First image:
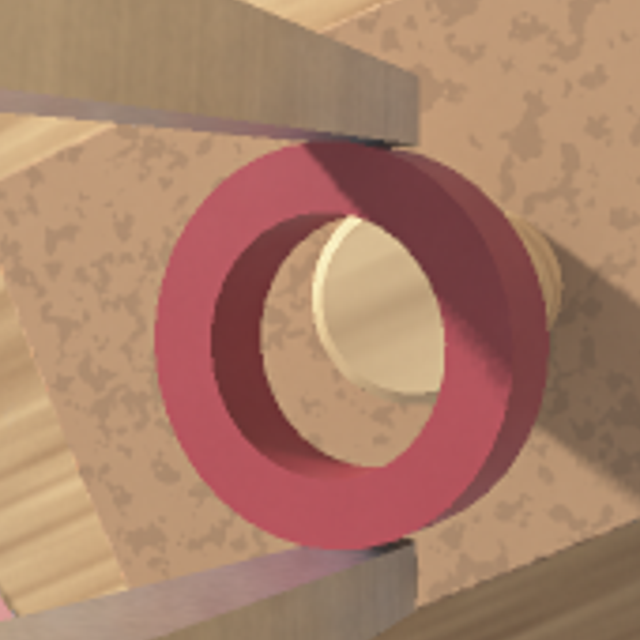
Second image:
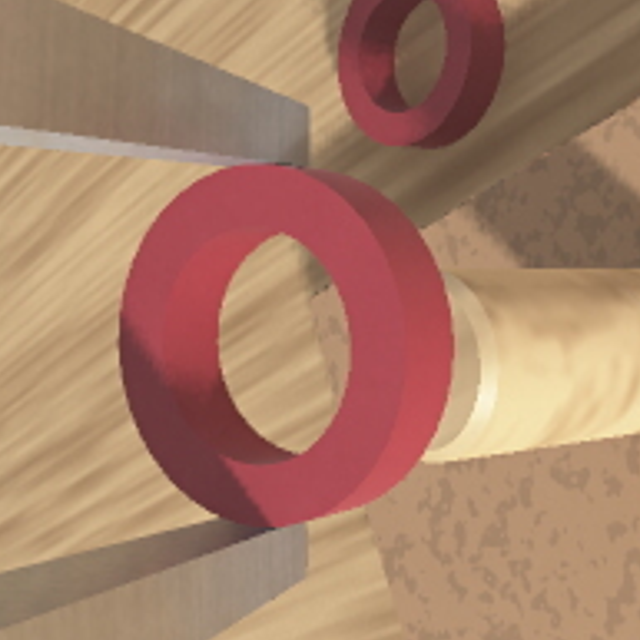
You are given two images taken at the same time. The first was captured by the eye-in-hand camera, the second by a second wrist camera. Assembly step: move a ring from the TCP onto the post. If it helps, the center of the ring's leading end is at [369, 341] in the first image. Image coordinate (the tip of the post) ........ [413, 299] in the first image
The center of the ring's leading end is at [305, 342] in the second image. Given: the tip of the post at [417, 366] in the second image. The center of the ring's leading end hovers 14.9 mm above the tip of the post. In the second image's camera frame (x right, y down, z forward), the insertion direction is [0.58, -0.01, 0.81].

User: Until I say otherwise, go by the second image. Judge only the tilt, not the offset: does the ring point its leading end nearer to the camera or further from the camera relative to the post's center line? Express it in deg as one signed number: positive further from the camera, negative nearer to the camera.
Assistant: 15
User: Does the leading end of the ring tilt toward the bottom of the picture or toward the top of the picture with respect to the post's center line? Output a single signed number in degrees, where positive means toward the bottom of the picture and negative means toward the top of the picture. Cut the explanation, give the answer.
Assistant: -1
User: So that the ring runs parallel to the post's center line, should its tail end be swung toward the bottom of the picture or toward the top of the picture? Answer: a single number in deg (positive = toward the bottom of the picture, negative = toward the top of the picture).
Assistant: -1
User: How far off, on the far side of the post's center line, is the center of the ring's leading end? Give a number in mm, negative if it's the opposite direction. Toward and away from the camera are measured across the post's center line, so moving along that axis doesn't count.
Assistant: -1
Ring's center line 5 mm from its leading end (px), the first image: [341, 344]
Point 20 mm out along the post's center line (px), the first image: [368, 306]
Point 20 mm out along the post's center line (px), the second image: [254, 377]
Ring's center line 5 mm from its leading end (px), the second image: [272, 344]
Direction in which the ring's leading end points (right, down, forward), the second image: [0.36, -0.01, 0.93]
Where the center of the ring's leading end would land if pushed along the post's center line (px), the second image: [424, 336]
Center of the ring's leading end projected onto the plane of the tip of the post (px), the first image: [402, 332]
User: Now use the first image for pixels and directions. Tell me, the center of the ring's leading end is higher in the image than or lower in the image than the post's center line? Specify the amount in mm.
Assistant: 3 mm lower
